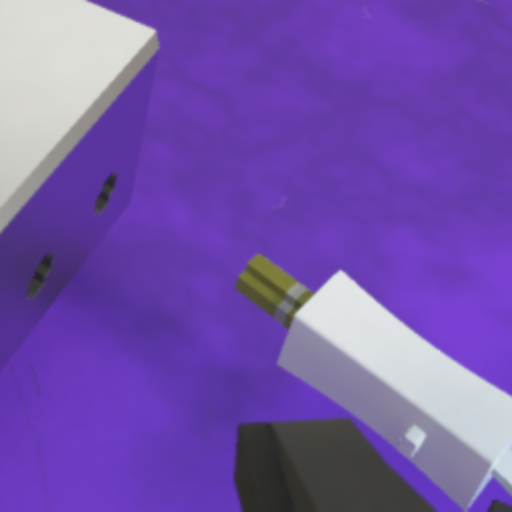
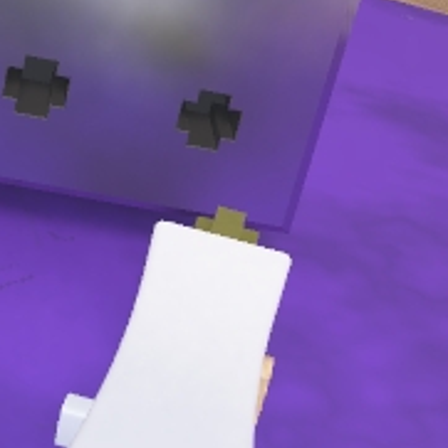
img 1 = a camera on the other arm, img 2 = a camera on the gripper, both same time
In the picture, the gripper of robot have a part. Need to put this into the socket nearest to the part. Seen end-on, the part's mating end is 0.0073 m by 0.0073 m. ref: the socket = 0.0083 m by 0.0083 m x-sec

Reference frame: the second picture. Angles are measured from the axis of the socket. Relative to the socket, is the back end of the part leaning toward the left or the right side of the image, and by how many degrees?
Toward the left side, 13 degrees

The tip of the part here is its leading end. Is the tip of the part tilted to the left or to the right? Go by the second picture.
The tip is tilted to the right.

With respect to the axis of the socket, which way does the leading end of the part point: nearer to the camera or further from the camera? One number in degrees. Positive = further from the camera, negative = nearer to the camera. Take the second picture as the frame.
3

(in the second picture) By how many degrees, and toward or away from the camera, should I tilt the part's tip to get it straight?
3 degrees, toward the camera.

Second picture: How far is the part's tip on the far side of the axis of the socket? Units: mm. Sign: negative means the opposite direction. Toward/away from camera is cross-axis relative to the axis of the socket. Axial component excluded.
2.0

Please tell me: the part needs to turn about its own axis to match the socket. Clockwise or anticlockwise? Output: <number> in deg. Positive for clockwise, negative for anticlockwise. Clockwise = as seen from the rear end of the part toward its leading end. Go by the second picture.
1
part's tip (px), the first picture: (247, 271)
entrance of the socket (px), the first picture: (105, 193)
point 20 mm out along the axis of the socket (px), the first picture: (203, 240)
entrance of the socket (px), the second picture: (209, 120)
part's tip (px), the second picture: (225, 235)
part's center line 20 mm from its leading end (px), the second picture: (199, 328)
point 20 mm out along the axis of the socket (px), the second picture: (223, 184)
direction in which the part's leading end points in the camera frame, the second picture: [0.15, -0.38, 0.91]
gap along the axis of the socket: 29.3 mm
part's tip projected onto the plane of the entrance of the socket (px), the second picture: (204, 135)
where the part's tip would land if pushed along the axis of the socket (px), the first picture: (104, 202)

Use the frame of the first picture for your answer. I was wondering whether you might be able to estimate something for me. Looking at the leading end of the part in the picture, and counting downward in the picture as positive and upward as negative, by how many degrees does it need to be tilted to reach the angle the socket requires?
+11°

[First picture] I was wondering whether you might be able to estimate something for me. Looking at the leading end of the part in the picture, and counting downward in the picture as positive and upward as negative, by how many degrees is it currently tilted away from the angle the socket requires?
-11°
